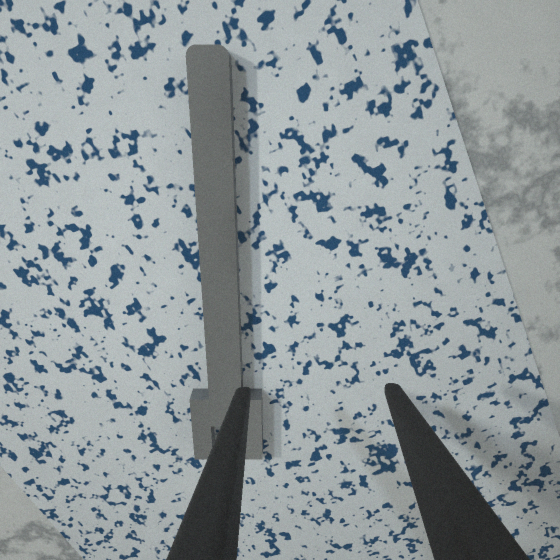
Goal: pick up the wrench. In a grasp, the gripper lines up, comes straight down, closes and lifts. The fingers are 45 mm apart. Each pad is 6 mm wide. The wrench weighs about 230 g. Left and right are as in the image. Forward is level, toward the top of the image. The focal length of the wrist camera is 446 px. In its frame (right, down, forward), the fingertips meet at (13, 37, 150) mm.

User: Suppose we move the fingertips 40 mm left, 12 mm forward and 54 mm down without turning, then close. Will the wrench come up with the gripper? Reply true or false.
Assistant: true

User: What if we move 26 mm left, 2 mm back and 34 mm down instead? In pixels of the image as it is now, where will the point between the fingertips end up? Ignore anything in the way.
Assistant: (247, 345)
